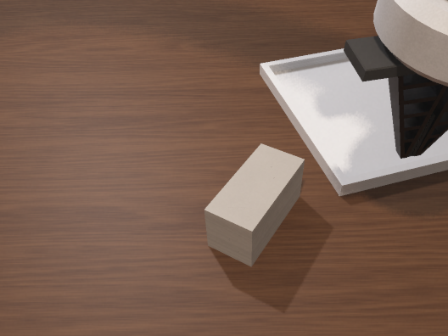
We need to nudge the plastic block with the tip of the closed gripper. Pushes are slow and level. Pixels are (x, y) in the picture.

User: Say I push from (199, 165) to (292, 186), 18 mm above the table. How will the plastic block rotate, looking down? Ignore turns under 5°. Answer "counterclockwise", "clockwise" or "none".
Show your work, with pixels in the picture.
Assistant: In the picture, it goes mostly right.
The center of mass is at (256, 202).
The push's line passes above the center of mass.
Pushing right, above the center of mass, turns it clockwise.
Answer: clockwise
